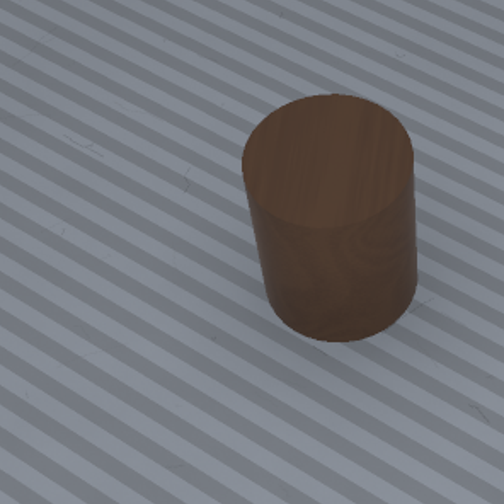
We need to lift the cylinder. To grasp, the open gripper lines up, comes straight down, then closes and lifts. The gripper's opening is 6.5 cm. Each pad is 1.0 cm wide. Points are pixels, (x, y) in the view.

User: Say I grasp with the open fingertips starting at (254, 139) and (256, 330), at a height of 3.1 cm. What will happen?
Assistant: It slips out as the fingers close.
